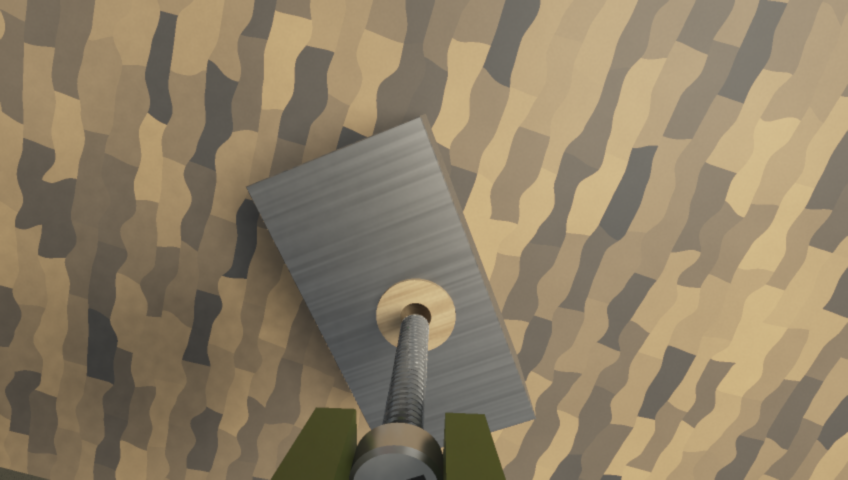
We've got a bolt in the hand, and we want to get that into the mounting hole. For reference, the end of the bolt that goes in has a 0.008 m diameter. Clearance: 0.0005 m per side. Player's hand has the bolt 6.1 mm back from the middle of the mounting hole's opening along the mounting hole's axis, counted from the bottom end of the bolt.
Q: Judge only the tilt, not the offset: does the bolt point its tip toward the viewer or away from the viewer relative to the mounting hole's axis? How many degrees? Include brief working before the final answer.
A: Tip at (415, 326)
50 mm back along its center line: (397, 471)
If it were straight, that would be at (397, 471)
The difference has a component of 0.1 px toward the viewer
At about 4.84 px/mm, that's 0.1 / 4.84 = 0.0 mm
Its back end leans asin(0.0 / 50) = 0° that way
So: 0°
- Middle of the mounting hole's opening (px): (415, 317)
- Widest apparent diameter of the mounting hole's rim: 31 px
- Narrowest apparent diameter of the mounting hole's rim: 28 px
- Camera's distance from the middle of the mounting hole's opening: 12.8 cm
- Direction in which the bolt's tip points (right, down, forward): [0.02, -0.29, 0.96]
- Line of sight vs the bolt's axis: 28°
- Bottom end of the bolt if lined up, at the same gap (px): (414, 327)
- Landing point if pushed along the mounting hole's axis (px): (416, 316)
